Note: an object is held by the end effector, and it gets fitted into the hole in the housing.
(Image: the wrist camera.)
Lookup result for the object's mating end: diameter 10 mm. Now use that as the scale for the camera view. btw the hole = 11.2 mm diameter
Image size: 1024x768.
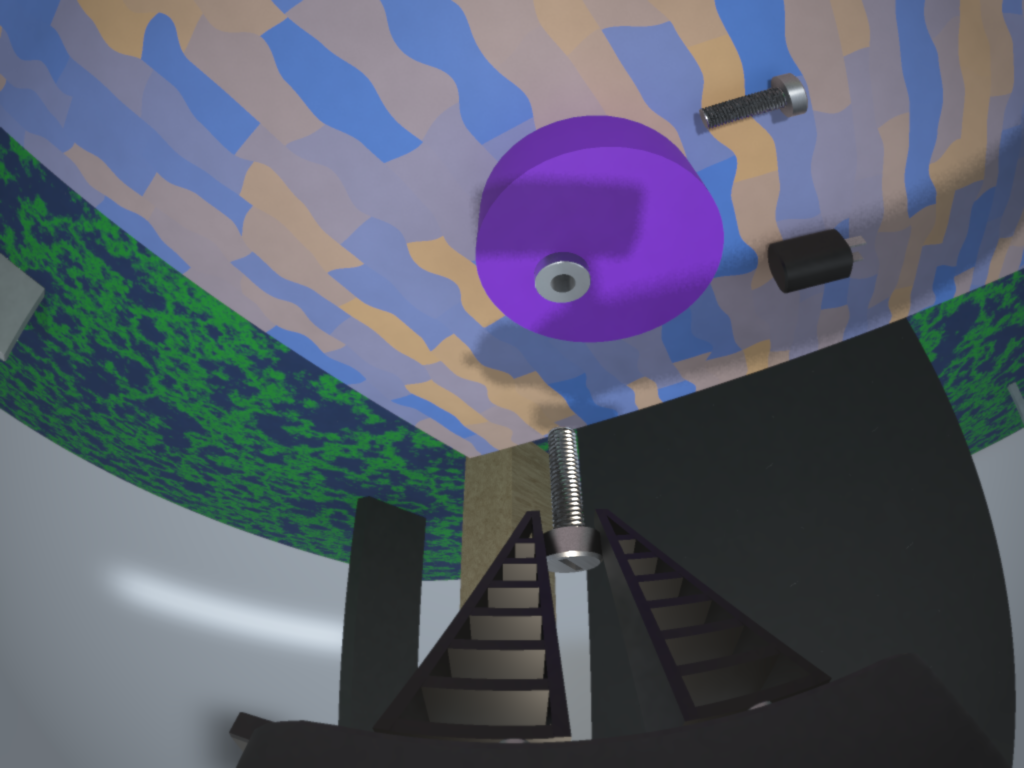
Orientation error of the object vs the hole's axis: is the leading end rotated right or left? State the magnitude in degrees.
Left, 1.2°
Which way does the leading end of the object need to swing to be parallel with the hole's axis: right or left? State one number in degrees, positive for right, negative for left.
1.2
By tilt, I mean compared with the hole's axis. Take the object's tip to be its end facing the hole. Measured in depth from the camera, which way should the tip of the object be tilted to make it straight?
Toward the camera
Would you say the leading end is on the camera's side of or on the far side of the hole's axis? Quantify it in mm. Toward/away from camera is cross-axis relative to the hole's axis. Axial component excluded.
Far side, 3.8 mm
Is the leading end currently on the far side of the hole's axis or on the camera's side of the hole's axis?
Far side
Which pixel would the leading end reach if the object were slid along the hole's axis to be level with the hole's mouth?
x=550, y=290
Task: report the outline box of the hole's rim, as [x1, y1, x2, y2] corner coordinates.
[550, 274, 575, 292]
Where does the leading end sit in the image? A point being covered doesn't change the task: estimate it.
x=561, y=433
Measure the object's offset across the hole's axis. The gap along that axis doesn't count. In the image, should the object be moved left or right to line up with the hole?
Right
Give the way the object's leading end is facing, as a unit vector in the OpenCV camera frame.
[0.00, -0.75, 0.66]
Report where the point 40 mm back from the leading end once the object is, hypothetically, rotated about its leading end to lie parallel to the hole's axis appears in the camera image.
x=567, y=546
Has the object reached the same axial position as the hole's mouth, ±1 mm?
No
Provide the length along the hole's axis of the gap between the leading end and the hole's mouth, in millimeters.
70.9 mm
